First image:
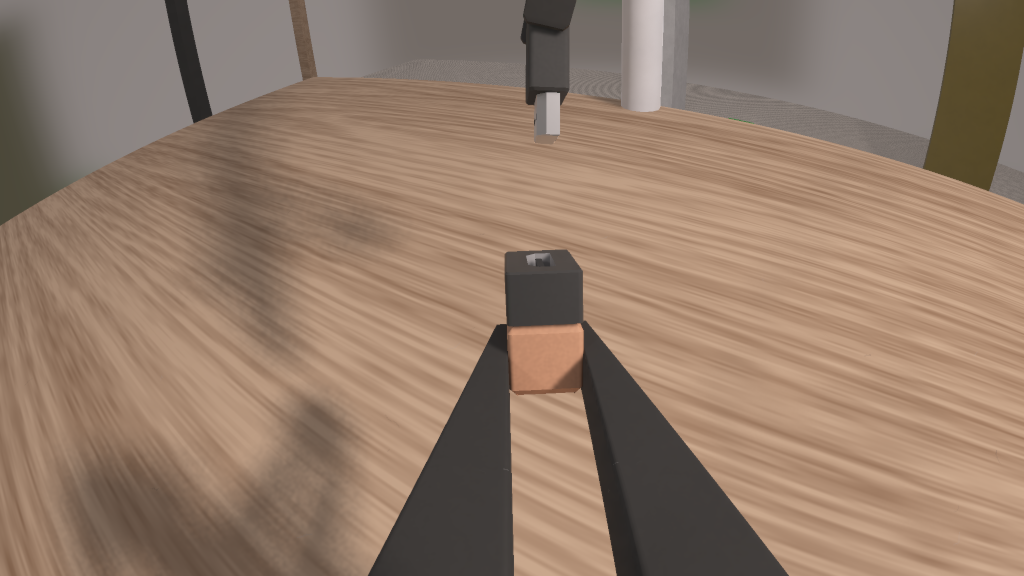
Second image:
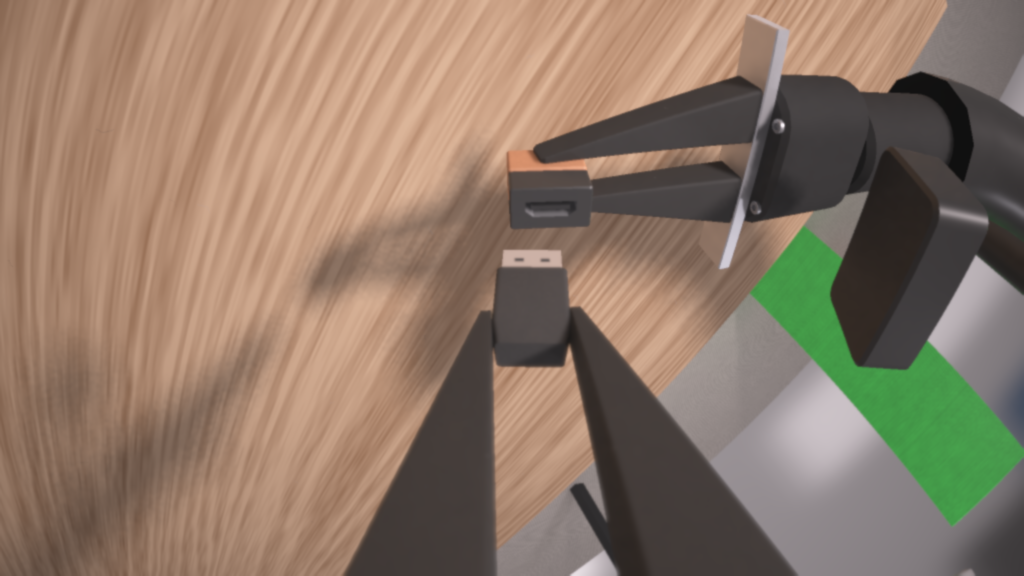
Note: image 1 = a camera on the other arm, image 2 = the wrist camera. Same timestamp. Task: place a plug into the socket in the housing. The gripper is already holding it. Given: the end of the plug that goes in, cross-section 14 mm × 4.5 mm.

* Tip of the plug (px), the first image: (545, 140)
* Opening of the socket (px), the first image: (539, 259)
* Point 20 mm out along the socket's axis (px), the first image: (536, 159)
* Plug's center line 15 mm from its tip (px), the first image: (546, 71)
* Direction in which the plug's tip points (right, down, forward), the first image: [-0.01, 0.99, 0.14]
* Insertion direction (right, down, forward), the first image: [0.04, 0.97, 0.22]
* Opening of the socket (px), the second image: (551, 209)
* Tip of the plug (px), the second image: (532, 256)
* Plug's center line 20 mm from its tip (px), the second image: (531, 311)
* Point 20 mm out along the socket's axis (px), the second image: (559, 253)
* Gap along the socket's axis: 24.1 mm
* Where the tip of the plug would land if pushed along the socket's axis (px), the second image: (525, 202)
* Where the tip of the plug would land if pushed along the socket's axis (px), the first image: (549, 253)
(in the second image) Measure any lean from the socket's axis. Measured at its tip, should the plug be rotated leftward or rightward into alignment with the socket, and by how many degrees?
Leftward, 4°
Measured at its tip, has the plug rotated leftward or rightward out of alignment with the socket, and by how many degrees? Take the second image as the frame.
Rightward, 4°
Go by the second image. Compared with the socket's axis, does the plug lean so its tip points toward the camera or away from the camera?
Away
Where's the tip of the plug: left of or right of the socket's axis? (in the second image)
Left
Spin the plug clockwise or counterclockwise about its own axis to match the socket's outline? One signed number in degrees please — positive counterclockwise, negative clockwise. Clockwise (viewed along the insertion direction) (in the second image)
0
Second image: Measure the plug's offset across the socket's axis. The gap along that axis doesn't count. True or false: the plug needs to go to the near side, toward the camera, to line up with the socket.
False
